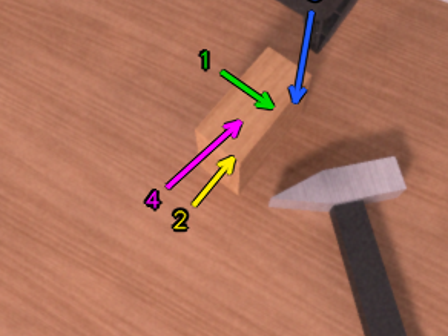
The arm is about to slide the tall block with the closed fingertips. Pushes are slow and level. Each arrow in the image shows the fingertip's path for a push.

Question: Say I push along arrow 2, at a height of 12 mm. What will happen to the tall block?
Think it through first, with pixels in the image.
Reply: The push goes from (194, 204) to (232, 158).
In the image, it goes mostly up.
The center of mass is at (252, 124). Projected to the push's height, it's at (251, 135).
The push's line passes through the center of mass.
Pushing up, through the center of mass, slides it with almost no turn.
Answer: It slides along with almost no turn.
